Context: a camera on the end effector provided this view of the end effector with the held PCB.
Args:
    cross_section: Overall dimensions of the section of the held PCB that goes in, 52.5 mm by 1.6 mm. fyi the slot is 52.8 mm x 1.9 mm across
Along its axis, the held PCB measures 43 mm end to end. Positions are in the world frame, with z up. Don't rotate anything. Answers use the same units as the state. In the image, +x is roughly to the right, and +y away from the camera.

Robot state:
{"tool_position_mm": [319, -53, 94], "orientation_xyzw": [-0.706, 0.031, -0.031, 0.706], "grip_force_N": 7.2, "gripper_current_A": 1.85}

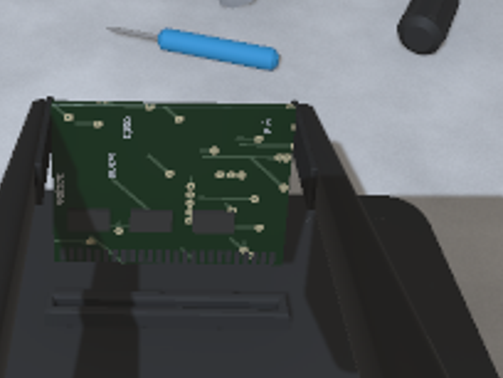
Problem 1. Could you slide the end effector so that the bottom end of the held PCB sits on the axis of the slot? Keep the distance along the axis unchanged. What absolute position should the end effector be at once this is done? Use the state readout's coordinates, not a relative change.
[319, -53, 94]

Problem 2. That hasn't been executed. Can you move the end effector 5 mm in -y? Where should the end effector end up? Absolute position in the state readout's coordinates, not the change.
[319, -58, 94]
